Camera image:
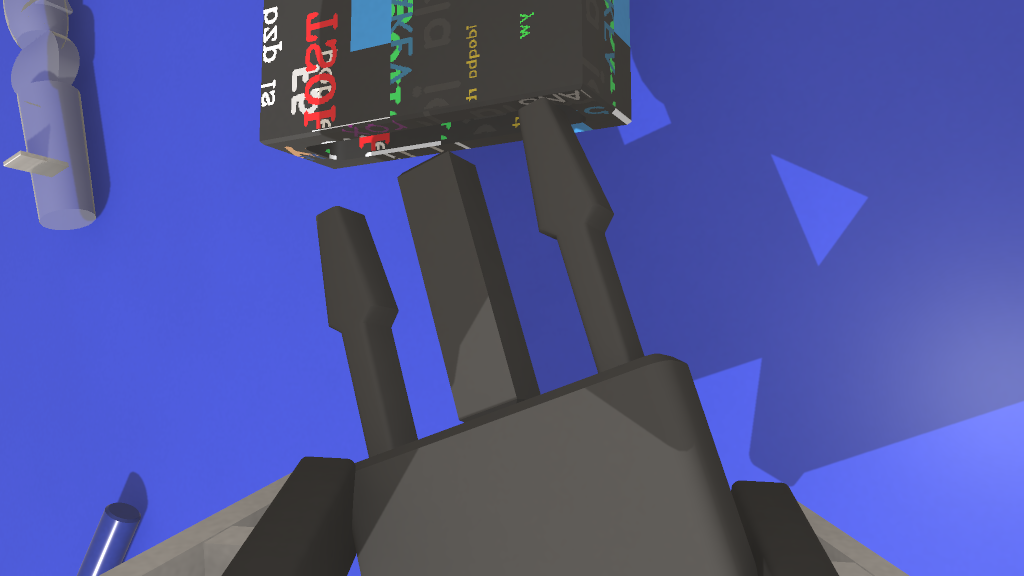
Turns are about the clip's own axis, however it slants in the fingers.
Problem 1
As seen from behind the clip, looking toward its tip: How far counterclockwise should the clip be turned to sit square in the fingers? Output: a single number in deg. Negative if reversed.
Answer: -27

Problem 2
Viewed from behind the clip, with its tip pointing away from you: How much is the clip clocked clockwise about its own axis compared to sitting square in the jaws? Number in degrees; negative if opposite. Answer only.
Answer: -27

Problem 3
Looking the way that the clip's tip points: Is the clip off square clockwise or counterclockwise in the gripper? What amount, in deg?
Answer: Counterclockwise, 27 deg

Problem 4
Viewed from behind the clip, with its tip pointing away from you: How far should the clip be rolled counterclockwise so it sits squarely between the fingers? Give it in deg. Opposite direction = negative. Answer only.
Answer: -27
